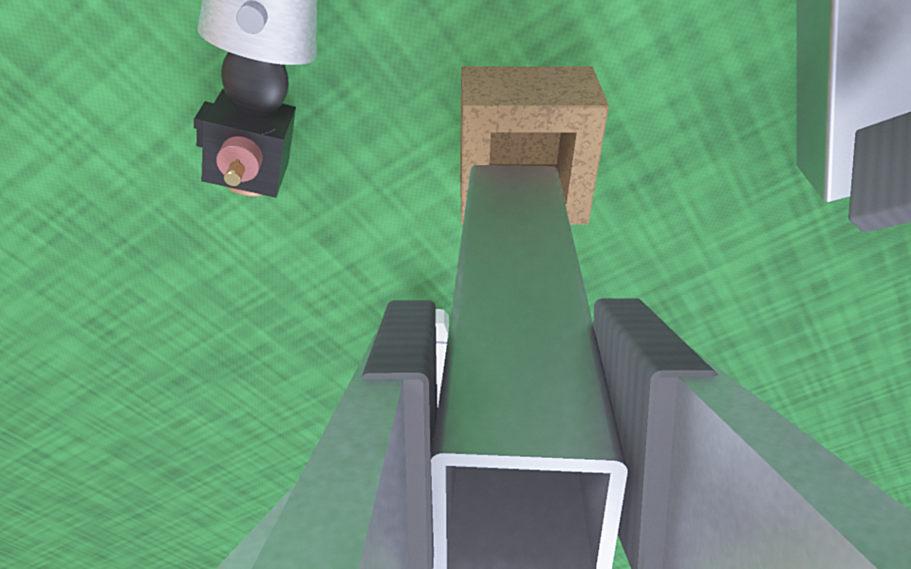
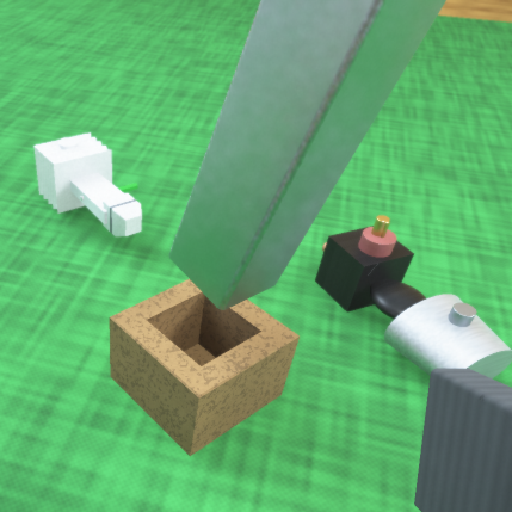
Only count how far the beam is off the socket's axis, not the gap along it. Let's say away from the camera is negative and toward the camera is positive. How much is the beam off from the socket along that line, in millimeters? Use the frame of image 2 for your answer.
-5.0 mm

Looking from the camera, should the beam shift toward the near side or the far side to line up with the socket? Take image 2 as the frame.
Near side

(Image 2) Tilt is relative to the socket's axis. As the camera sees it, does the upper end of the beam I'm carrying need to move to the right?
No

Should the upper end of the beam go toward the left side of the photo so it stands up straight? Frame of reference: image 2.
Yes

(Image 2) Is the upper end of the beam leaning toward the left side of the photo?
No

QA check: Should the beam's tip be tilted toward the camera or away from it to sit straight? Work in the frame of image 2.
The tip should be tilted 5° toward the camera.

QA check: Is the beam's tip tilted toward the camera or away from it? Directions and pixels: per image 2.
The tip is tilted 5° away from the camera.

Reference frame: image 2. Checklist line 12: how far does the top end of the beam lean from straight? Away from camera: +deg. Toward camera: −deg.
-5°

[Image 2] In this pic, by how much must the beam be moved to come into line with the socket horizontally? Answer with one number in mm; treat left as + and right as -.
+2.6 mm

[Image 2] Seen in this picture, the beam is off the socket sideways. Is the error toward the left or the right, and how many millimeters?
Toward the right, 2.6 mm
